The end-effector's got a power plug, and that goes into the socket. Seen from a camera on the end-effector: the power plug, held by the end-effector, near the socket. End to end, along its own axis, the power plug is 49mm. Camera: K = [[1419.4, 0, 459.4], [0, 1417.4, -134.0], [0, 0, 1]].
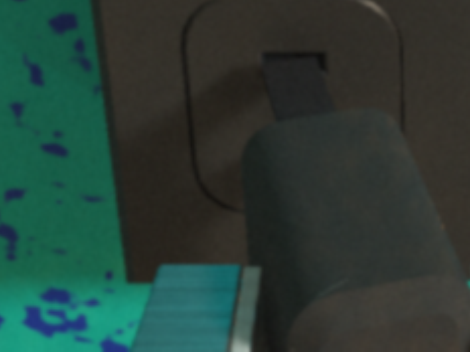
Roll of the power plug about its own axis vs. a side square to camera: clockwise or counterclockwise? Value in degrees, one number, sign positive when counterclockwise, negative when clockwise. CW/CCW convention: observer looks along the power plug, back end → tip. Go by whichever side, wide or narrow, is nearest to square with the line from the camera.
-12
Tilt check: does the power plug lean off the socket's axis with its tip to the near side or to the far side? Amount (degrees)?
far side, 5 degrees
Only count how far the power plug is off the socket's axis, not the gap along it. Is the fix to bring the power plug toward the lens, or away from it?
Away from the lens, 1.2 mm.
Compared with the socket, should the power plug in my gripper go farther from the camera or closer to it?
It should go farther from the camera.
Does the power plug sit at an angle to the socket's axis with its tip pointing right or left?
left
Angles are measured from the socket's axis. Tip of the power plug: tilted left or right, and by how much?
Left by 15°
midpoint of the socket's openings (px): (295, 108)
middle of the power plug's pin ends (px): (290, 110)
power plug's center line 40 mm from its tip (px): (368, 345)
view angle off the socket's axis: 36 degrees
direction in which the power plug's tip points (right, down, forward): [-0.28, -0.39, 0.88]
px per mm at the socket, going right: 8.5
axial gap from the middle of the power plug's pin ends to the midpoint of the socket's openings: 2.1 mm
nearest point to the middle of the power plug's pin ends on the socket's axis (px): (293, 119)
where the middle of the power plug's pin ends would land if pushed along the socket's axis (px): (292, 100)
